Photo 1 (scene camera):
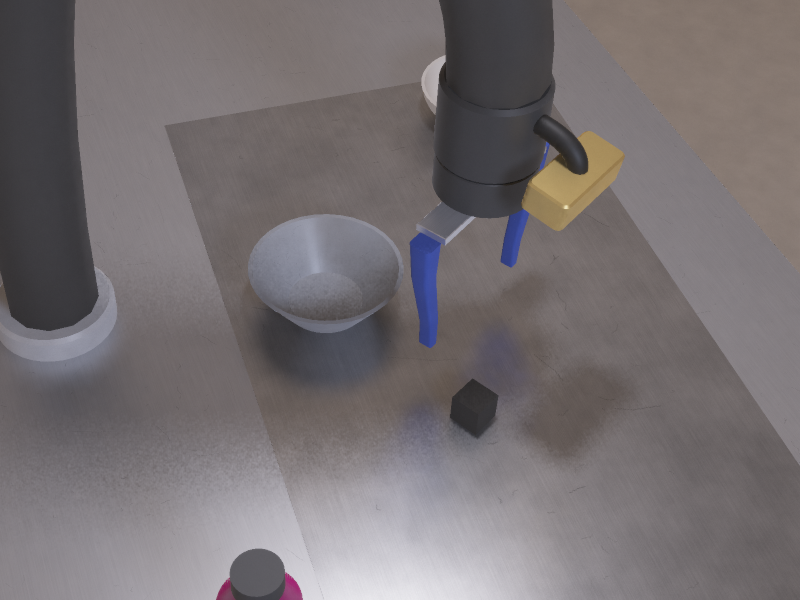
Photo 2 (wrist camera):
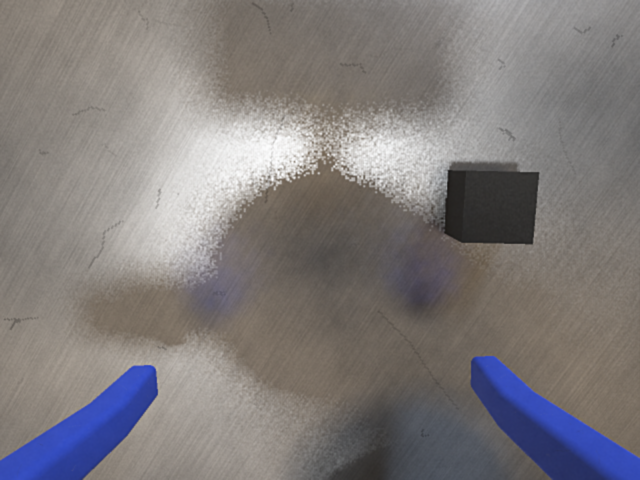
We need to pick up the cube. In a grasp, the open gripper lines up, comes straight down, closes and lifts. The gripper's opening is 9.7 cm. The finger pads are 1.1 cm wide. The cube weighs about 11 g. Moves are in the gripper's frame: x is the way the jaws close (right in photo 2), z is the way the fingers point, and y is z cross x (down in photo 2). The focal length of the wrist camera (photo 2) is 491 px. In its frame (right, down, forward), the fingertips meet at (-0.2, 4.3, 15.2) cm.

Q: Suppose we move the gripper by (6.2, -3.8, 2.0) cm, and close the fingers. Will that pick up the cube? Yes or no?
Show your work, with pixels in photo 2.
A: Open fingertips: (349, 245) and (638, 236)
Their height above the table: 1.8 cm
Way in: clear.
The fingers overlap it by 0.5 cm from their tips.
Width at the pads: 2.3 cm
Once gripped, the pads press on it head-on.
Weight: about 11 g
Center of mass: (488, 205), 1.0 cm horizontally from the middle of where it's gripped
The pads can hold that.
Answer: Yes
